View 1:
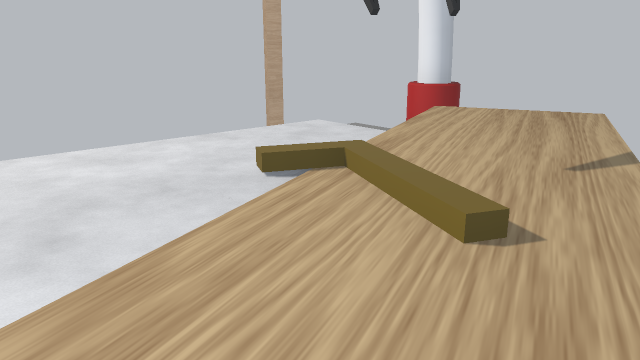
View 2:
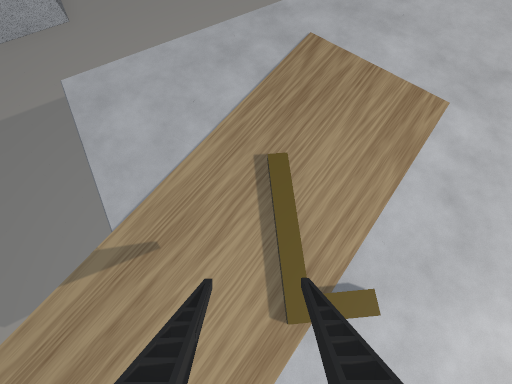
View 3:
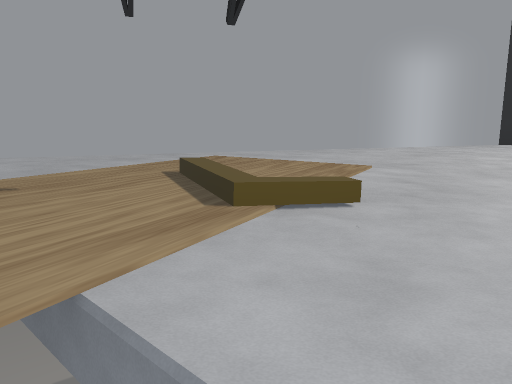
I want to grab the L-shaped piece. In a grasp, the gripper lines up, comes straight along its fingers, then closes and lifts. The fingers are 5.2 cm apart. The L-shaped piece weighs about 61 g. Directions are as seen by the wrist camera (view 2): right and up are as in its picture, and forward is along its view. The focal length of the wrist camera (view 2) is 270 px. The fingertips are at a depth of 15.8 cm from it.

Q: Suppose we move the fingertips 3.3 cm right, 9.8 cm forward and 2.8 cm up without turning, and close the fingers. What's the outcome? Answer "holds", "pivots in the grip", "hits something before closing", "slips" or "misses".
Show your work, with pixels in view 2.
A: Open fingertips: (263, 219) and (318, 218)
Their height above the table: 2.3 cm
Way in: clear.
Between the pads: nothing. They close 1.0 cm short of it.
Answer: misses
